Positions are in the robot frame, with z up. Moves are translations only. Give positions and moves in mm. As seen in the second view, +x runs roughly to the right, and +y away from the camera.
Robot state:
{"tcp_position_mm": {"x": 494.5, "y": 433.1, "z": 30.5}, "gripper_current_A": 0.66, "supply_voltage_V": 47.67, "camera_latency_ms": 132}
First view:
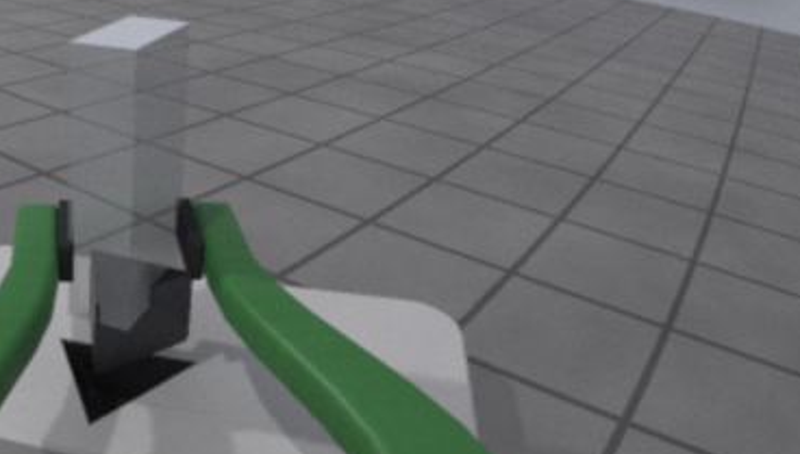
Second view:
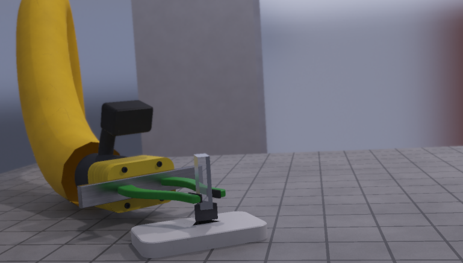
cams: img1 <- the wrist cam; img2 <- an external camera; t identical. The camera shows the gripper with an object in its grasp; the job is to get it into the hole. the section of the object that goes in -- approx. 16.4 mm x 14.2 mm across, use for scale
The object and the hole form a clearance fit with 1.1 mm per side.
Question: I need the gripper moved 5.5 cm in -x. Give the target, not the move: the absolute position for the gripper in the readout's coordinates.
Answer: {"x": 439.5, "y": 433.1, "z": 30.5}

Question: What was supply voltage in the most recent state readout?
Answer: 47.67 V
